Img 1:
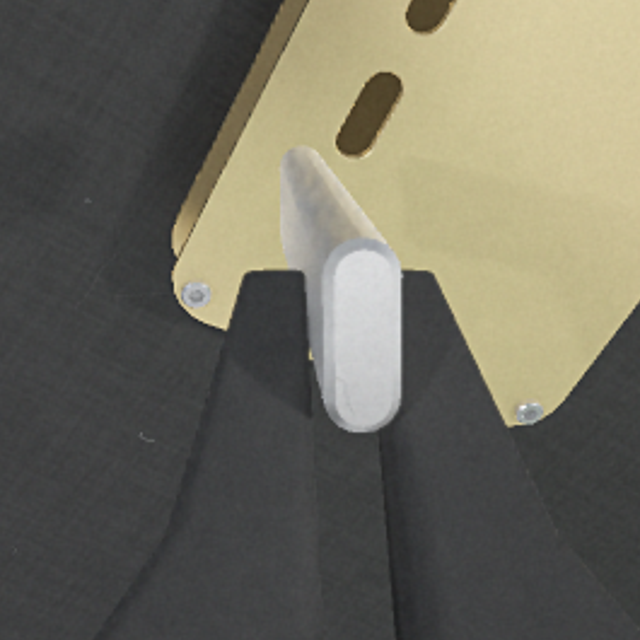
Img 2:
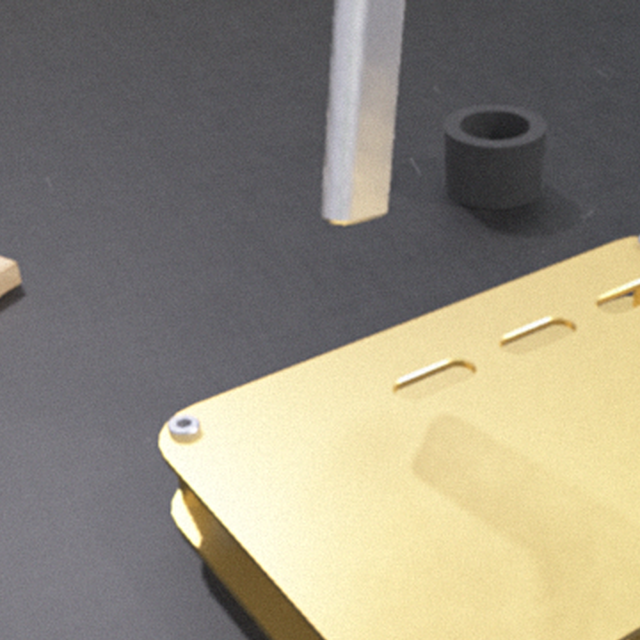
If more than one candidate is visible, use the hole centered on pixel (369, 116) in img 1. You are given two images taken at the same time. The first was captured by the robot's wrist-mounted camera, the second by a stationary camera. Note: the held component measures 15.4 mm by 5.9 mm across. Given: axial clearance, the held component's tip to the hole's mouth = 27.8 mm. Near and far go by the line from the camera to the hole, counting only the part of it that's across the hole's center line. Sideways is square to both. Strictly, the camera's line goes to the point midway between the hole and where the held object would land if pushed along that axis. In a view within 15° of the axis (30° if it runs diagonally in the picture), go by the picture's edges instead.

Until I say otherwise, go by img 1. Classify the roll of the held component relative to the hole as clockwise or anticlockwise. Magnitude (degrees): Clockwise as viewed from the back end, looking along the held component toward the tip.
26 deg anticlockwise

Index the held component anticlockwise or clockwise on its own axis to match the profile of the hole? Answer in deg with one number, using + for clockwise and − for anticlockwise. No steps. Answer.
26

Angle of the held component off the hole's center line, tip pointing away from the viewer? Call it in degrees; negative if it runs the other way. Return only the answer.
18
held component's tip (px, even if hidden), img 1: [301, 201]
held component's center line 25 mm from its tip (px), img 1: [318, 238]
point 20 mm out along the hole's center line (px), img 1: [394, 170]
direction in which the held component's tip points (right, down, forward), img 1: [-0.03, -0.19, 0.98]
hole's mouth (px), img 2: [435, 378]
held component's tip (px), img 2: [354, 217]
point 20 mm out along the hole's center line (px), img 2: [433, 279]
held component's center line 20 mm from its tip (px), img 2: [363, 93]
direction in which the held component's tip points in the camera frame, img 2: [-0.11, 0.93, 0.34]
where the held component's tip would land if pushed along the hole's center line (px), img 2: [362, 357]
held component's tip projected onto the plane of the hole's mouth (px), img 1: [280, 121]
